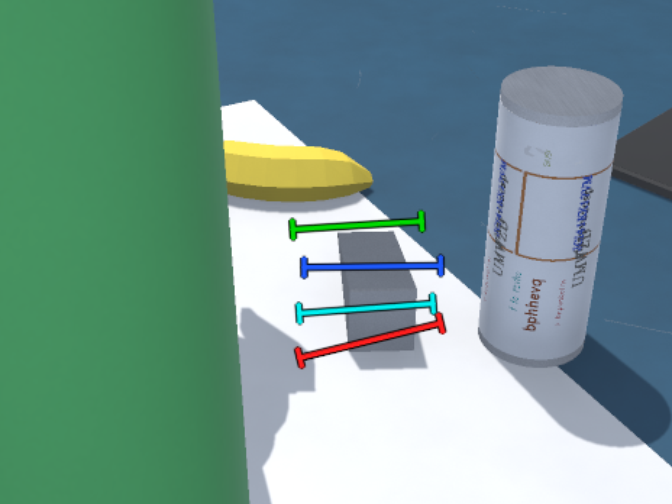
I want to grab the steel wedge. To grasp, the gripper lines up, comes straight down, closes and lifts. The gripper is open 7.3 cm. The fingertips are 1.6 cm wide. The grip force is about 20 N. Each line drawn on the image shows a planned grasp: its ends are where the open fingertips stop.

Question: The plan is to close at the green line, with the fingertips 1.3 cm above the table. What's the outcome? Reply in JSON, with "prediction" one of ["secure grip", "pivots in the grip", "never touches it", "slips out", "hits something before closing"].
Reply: {"prediction": "never touches it"}
